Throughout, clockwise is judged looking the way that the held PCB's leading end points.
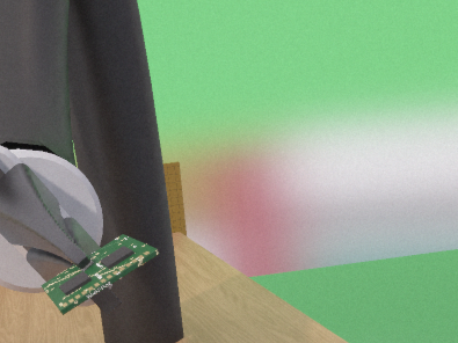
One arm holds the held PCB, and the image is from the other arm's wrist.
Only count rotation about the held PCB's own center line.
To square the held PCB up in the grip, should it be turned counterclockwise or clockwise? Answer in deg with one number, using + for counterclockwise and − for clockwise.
-10
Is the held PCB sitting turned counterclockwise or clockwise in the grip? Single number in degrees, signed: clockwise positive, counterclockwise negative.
-10
